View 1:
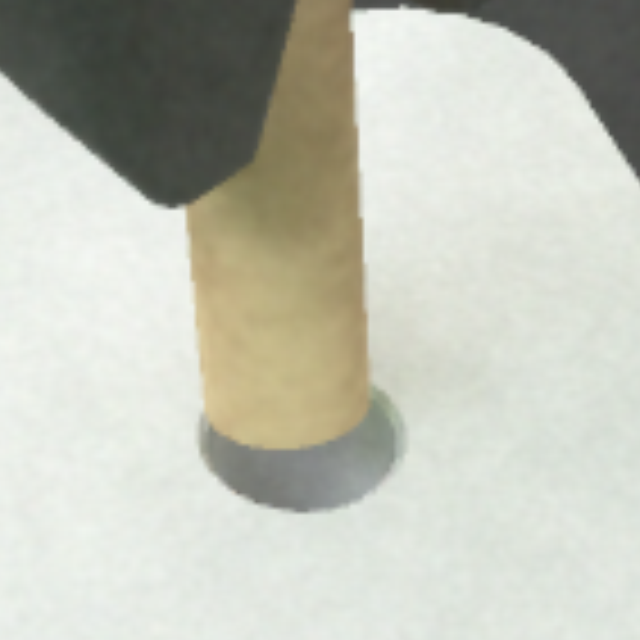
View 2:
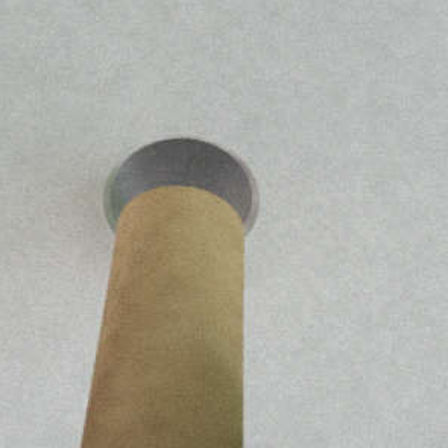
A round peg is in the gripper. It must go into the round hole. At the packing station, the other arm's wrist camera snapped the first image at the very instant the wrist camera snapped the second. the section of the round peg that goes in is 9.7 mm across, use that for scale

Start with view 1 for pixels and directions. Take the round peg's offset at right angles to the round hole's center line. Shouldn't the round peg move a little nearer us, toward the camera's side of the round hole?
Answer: Yes

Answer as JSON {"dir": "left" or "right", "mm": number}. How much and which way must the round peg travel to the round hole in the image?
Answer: {"dir": "right", "mm": 1}

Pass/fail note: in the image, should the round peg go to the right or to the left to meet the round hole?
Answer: To the right

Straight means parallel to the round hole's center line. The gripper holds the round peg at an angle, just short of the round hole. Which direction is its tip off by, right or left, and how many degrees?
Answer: Right, 5.2 degrees

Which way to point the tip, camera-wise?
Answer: Away from the camera.

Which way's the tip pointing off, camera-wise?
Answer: Toward the camera.
